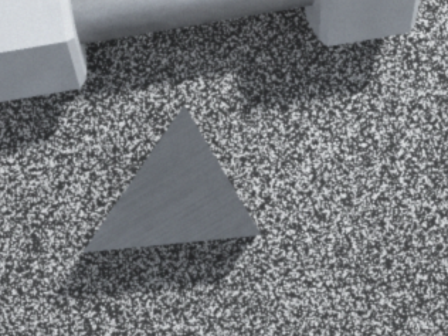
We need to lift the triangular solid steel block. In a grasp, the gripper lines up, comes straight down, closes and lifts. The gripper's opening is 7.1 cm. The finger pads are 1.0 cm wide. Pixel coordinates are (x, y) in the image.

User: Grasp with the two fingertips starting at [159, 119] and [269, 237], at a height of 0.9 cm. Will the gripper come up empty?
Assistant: No.
